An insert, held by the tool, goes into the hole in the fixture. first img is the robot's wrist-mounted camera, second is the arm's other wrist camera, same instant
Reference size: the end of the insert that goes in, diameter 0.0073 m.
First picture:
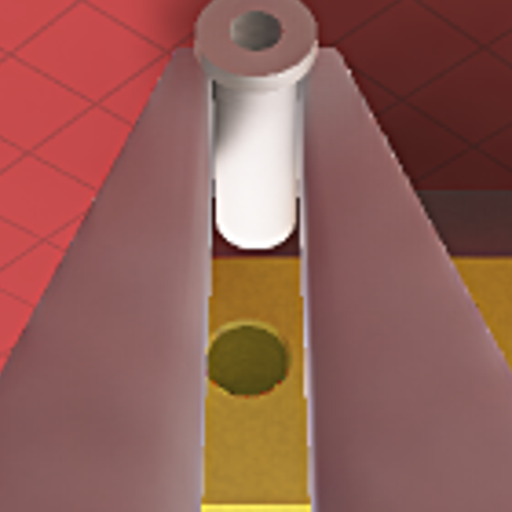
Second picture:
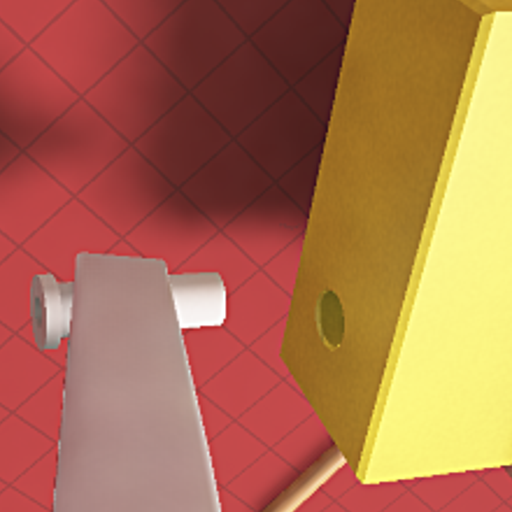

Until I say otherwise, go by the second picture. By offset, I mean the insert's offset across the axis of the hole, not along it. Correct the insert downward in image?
Yes
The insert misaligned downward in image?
No
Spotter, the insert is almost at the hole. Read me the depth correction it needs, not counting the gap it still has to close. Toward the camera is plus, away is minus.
+4.0 mm
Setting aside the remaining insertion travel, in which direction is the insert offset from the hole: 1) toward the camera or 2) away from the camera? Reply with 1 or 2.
2
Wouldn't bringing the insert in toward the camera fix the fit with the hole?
Yes
